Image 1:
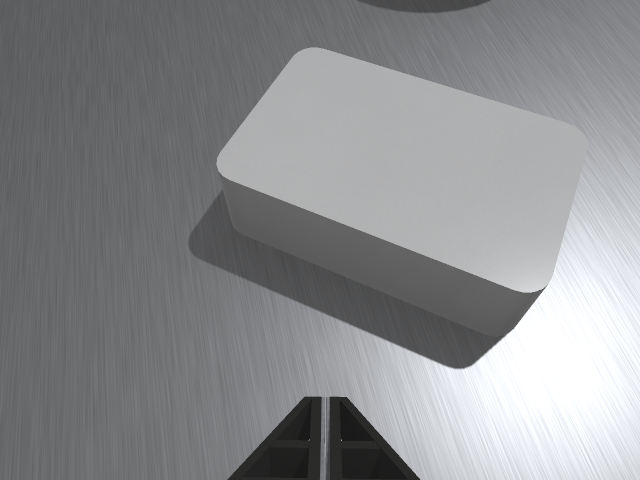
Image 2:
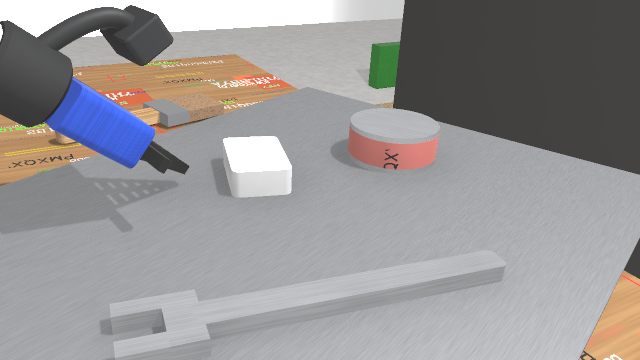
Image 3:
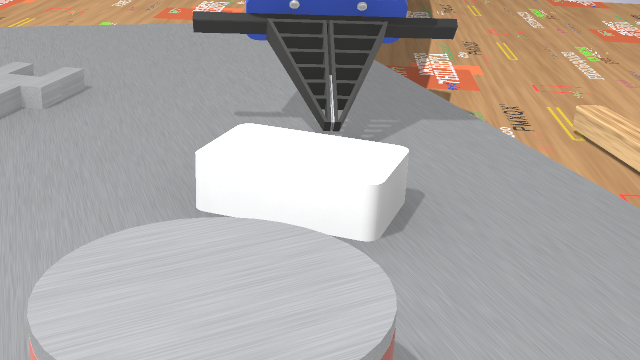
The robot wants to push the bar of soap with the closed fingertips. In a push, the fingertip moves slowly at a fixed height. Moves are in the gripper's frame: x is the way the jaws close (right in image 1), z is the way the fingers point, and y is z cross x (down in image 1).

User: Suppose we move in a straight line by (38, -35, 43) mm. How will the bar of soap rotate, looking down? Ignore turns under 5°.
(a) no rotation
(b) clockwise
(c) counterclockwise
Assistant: c

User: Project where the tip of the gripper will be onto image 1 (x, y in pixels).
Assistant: (483, 180)

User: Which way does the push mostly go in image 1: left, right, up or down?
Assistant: up

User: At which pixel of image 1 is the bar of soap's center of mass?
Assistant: (398, 180)
